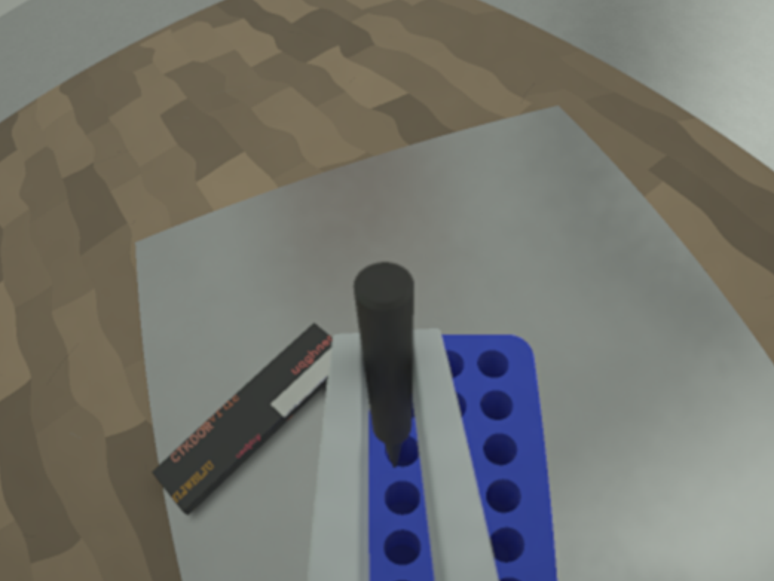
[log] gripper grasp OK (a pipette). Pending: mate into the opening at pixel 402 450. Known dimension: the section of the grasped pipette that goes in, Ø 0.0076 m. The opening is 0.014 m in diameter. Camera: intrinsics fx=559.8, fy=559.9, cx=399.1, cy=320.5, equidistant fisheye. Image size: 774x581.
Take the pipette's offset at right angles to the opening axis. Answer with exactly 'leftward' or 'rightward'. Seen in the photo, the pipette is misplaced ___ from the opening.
leftward
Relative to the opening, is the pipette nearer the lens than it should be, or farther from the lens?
Nearer
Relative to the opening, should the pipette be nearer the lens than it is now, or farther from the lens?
Farther
